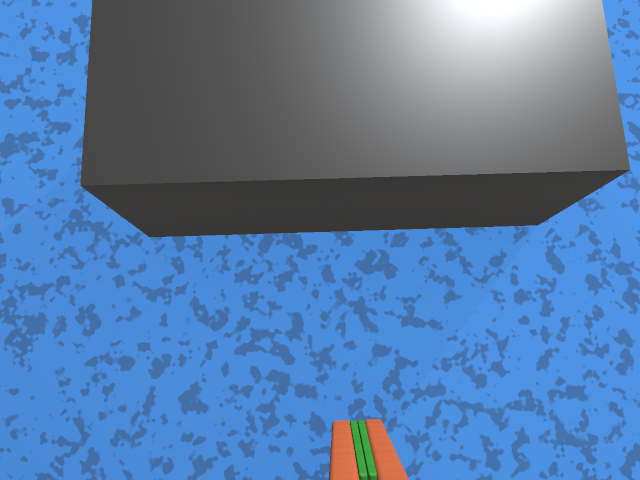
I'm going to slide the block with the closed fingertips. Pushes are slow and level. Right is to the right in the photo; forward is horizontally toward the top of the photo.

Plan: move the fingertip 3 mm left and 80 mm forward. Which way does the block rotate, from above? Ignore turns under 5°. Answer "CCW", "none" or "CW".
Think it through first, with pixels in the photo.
The push goes from [357, 457] to [341, 149].
In the photo, it goes mostly up.
The center of mass is at [346, 124]. Projected to the push's height, it's at [343, 144].
The push's line passes through the center of mass.
Pushing up, through the center of mass, slides it with almost no turn.
Answer: none

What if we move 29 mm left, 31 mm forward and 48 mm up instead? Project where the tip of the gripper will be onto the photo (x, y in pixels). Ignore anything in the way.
[206, 312]

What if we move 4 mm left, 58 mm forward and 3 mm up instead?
[340, 223]
